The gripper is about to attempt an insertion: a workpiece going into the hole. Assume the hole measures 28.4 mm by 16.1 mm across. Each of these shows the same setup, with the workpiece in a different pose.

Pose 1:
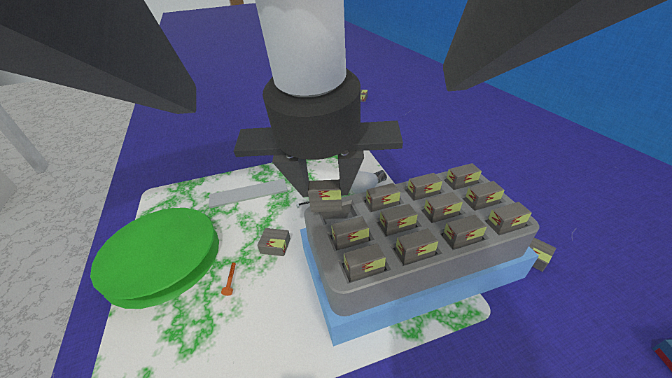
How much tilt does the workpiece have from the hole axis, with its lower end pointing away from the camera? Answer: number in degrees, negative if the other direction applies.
0
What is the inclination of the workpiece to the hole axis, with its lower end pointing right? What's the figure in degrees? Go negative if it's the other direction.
1
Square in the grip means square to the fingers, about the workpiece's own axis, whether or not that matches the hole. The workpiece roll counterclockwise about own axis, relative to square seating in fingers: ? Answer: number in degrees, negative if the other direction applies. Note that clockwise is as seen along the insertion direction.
0
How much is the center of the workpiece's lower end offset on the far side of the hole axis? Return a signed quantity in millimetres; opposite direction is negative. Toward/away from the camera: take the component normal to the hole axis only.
1.4
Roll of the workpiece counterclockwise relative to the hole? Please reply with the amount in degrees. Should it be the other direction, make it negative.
-18
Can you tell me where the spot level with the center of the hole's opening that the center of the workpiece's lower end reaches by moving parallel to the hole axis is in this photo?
(327, 211)

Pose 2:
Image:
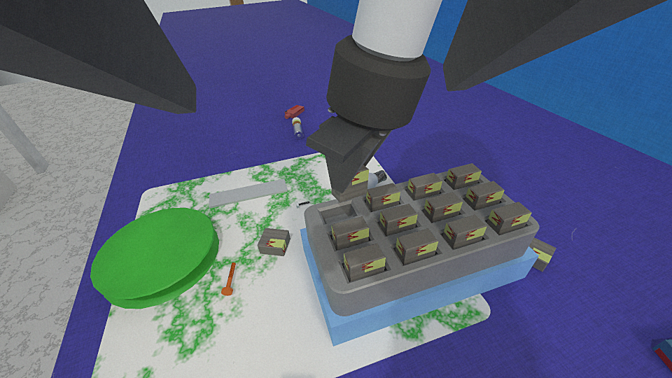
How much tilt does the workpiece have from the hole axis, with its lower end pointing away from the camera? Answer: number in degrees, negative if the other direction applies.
-5
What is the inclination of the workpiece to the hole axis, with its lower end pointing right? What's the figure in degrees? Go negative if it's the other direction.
-3
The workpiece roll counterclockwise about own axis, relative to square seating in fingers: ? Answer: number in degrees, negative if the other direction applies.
-31
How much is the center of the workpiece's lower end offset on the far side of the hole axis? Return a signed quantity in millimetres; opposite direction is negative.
0.4
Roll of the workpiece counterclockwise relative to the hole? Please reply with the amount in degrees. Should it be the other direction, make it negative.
12
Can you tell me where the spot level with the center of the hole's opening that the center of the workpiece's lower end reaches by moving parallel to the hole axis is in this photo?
(349, 211)

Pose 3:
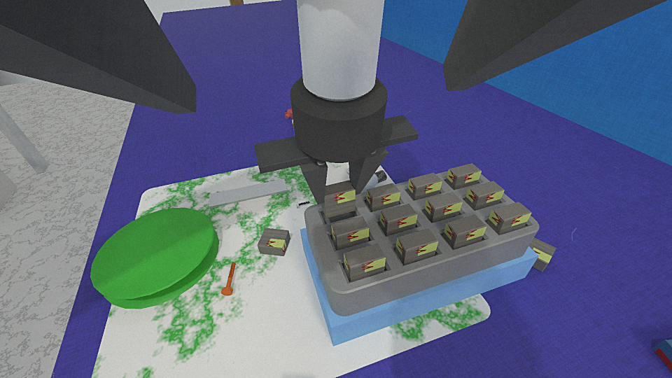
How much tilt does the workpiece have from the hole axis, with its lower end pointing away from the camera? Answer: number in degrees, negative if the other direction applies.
0
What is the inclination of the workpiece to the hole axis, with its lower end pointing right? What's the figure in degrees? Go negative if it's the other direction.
0
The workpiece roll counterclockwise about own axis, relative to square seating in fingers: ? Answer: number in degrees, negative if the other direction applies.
0
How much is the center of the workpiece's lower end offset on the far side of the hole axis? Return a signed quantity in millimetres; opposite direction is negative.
0.0
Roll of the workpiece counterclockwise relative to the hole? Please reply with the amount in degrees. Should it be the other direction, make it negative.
0
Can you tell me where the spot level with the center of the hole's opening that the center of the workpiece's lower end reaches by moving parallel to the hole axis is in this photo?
(338, 211)

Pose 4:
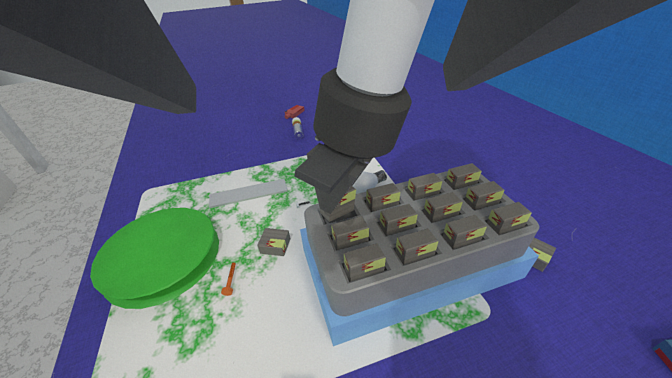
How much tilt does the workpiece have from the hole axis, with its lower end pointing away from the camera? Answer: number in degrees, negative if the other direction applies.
-1
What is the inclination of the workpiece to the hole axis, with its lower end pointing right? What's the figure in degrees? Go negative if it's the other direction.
-6
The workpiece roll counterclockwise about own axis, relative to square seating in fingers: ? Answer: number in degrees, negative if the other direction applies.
-27
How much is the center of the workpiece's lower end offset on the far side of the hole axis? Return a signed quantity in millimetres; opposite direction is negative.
-1.6
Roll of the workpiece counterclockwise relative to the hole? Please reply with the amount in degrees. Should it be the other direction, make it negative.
18
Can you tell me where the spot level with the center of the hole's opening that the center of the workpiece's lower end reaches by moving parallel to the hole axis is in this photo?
(337, 213)

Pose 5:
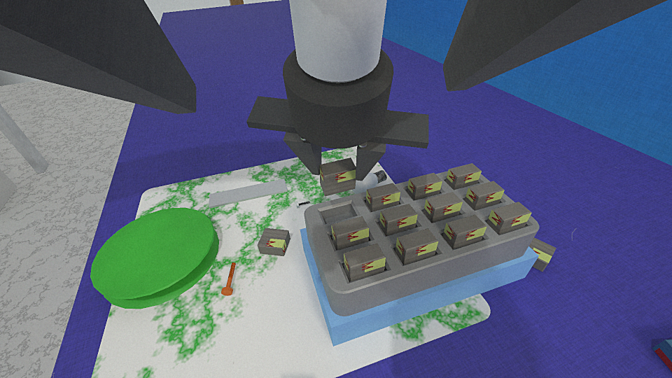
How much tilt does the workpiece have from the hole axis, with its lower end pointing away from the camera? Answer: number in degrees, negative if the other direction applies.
10
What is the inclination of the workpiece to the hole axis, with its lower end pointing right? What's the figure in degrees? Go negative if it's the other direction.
-3
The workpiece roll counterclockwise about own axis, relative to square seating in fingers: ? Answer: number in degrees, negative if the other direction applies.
28
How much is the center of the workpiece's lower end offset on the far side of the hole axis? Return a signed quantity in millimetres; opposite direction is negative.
4.8
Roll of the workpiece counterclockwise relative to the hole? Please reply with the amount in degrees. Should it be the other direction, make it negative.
0
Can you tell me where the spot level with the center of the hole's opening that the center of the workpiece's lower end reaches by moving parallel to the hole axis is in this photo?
(338, 207)

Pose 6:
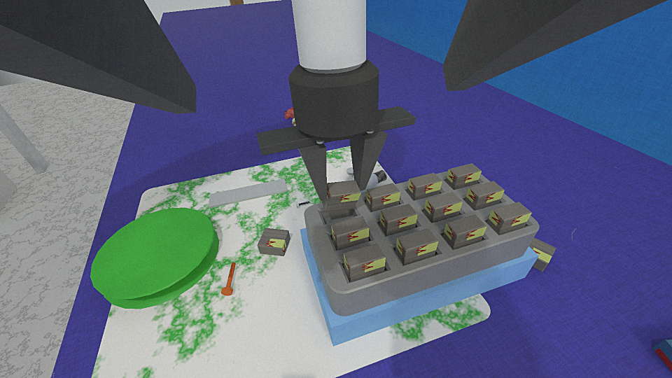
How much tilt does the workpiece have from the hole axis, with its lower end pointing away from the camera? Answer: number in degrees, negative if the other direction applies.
13
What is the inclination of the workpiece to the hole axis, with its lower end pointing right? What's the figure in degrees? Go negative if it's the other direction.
-15
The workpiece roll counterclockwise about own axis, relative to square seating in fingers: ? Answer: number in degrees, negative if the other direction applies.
-2
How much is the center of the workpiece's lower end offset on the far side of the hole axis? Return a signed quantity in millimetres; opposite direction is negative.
2.7
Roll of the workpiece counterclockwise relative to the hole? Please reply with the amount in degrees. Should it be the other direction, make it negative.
0
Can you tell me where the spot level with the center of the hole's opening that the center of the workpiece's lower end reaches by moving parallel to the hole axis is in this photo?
(337, 209)

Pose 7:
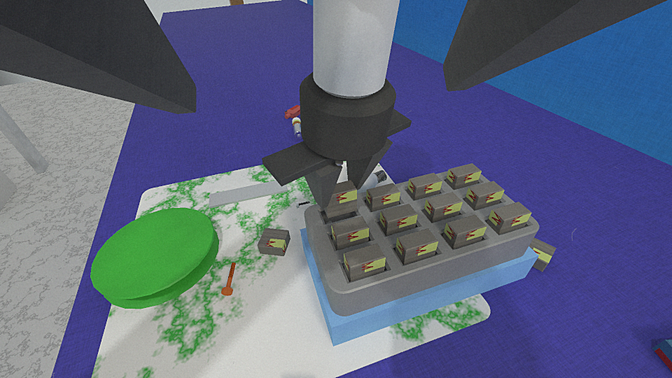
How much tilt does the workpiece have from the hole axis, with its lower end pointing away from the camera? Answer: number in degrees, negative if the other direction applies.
0
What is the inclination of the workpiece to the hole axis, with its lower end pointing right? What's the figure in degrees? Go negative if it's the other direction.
0
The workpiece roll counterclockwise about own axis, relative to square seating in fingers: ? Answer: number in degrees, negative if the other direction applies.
-19
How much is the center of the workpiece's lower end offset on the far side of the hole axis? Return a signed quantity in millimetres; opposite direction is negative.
-0.2
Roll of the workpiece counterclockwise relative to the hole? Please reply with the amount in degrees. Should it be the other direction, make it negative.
0
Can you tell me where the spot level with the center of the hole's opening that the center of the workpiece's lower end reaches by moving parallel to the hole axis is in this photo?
(340, 211)

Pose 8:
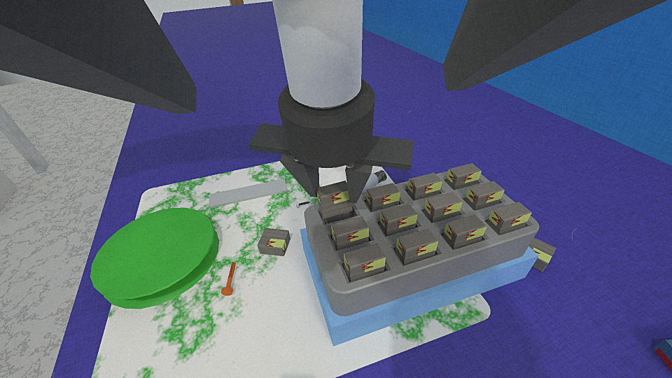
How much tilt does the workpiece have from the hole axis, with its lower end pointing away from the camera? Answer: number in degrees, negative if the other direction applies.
-2
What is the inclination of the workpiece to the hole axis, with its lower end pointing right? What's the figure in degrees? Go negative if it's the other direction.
2
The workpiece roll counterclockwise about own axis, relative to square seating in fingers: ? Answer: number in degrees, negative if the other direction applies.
32
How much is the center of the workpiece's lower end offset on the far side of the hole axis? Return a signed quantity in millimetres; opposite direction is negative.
1.1
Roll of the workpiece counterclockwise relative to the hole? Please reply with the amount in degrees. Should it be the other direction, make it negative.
1
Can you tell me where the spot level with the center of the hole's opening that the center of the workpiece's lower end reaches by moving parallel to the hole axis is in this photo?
(335, 211)
